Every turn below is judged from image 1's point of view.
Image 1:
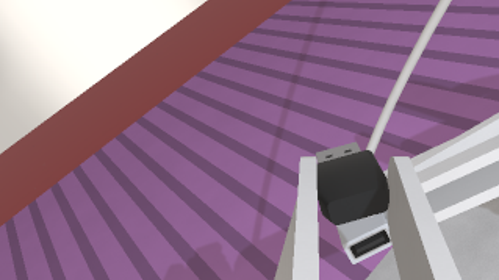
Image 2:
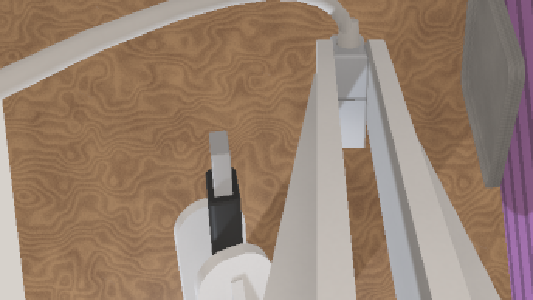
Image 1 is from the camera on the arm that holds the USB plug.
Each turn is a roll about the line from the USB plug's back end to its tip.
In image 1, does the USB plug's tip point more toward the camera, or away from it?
Away
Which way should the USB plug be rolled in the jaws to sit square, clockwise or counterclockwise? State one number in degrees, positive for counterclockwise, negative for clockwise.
-14
